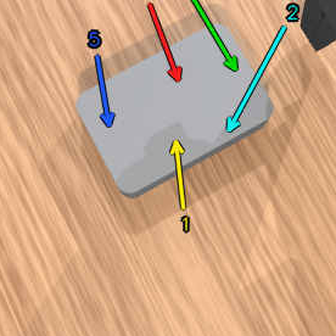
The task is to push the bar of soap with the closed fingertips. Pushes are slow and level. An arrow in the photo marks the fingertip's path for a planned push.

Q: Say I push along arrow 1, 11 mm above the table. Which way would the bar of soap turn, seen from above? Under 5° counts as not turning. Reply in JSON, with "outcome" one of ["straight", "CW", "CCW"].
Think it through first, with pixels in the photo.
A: The push goes from [183, 207] to [176, 142].
In the photo, it goes mostly up.
The center of mass is at [174, 111].
The push's line passes through the center of mass.
Pushing up, through the center of mass, slides it with almost no turn.
Answer: {"outcome": "straight"}
